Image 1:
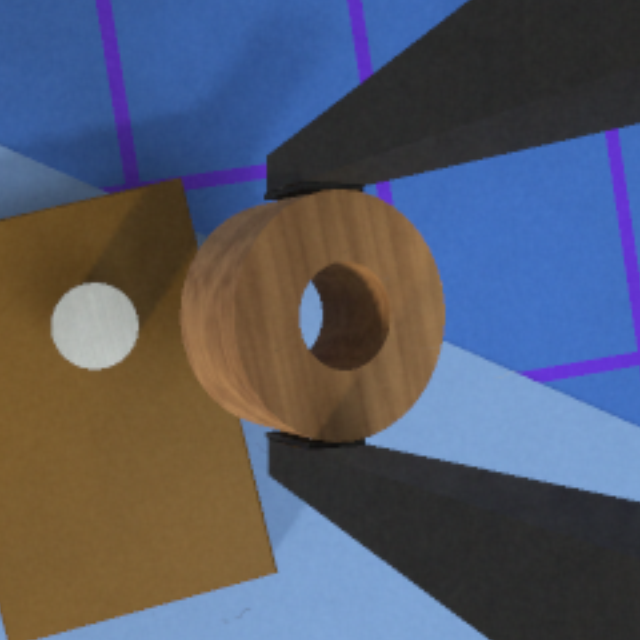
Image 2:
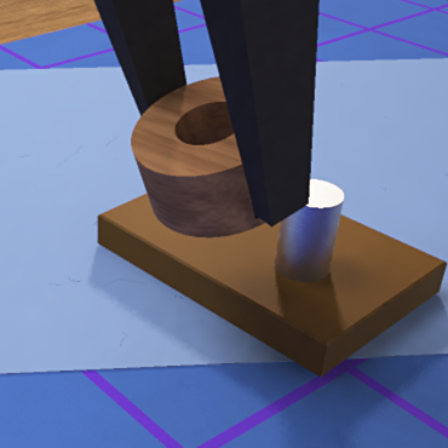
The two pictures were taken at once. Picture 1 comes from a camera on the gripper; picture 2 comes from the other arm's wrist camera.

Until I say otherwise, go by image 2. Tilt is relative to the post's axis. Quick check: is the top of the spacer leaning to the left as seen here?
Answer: Yes.
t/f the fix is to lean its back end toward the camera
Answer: false
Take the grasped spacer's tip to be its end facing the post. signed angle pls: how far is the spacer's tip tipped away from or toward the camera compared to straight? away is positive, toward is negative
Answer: +13°
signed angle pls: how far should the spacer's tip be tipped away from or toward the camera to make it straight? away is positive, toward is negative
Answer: -13°
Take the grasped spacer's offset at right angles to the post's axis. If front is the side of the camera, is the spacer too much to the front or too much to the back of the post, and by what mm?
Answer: Too much to the front, 23.9 mm.
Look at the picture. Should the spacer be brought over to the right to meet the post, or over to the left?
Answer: right
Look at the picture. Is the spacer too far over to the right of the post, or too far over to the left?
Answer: left
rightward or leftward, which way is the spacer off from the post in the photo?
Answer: leftward
